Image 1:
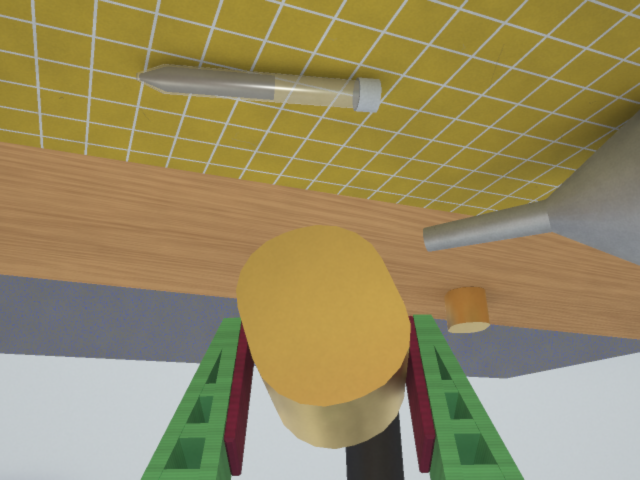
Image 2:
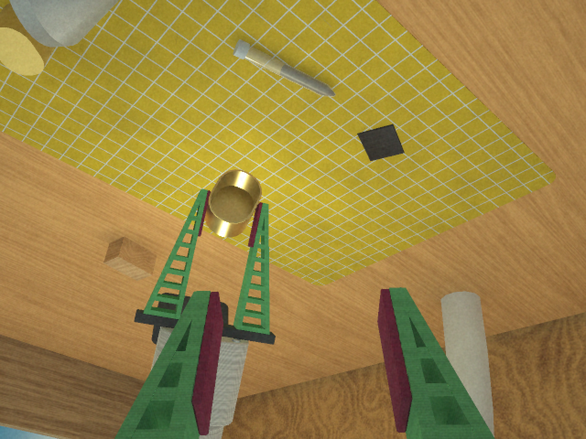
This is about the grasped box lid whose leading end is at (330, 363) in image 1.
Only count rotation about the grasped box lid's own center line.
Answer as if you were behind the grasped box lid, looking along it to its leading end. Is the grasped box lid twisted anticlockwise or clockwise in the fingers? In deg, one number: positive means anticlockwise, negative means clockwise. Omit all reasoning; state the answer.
18.3
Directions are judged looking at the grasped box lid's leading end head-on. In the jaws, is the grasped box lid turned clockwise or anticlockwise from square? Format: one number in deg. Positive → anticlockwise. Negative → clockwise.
-18.3
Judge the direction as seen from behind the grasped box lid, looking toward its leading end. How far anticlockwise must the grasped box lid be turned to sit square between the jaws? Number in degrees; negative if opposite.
-18.3
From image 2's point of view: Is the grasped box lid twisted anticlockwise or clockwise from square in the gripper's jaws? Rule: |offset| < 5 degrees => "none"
Clockwise
